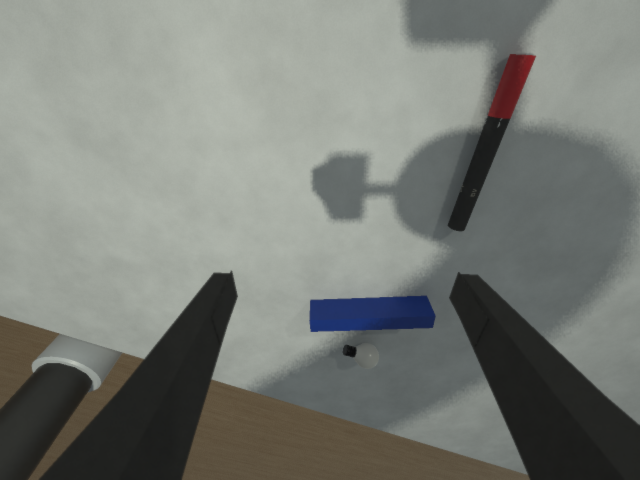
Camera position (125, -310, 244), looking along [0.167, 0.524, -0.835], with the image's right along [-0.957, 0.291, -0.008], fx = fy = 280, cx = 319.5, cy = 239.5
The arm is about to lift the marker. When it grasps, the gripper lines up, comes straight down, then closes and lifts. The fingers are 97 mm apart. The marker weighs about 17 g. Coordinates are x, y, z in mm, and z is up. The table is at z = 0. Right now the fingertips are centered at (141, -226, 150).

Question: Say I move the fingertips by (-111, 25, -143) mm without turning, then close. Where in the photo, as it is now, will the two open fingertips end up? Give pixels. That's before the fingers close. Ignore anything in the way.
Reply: (409, 163) and (524, 163)

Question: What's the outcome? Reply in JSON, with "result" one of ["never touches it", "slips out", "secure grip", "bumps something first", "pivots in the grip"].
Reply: {"result": "secure grip"}

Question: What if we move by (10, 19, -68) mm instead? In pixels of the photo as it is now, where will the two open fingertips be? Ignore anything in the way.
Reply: (260, 240) and (400, 241)

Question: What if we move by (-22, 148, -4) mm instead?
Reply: (355, 421) and (490, 422)
